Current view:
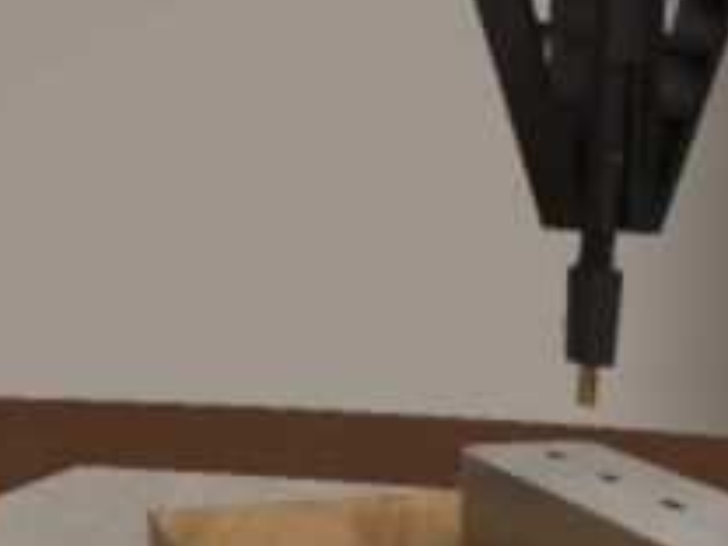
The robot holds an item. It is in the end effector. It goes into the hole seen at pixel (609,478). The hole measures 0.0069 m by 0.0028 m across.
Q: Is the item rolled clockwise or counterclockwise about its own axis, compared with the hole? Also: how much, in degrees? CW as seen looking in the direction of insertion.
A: Hard to tell from this view: somewhere between 37° clockwise and 9° counterclockwise. I'd look again from closer, or from another side.

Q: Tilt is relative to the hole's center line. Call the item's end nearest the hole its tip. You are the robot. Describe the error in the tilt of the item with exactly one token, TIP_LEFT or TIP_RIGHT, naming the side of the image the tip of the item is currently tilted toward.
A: TIP_LEFT

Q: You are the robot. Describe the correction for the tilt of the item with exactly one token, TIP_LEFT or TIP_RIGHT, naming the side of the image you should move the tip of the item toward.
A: TIP_RIGHT
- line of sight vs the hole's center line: 79°
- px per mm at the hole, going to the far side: 1.1
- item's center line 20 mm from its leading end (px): (593, 296)

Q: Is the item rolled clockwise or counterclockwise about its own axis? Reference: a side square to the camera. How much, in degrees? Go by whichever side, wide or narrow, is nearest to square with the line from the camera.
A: Hard to tell from this view: somewhere between 15° counterclockwise and 61° counterclockwise. A closer look or another angle would help.

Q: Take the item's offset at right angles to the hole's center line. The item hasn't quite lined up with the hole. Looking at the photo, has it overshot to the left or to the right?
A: It has overshot to the left.

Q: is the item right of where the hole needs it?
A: no
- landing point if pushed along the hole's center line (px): (583, 468)
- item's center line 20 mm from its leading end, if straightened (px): (589, 296)

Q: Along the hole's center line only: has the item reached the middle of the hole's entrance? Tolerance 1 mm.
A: no
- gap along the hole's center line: 12 mm

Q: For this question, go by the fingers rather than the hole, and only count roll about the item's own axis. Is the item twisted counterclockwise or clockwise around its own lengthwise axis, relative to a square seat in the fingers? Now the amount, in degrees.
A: Hard to tell from this view: somewhere between 13° clockwise and 32° counterclockwise. A closer look or another angle would help.
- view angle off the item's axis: 81°
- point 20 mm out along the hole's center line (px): (614, 367)
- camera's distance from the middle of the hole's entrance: 26.9 cm

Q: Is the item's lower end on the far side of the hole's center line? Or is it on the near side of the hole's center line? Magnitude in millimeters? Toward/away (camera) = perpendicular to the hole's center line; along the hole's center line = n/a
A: Can't tell exactly from this view: probably between 5 mm to the far side and 19 mm to the far side. I'd look again from closer, or from another side.
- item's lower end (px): (586, 404)
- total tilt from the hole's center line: 2°
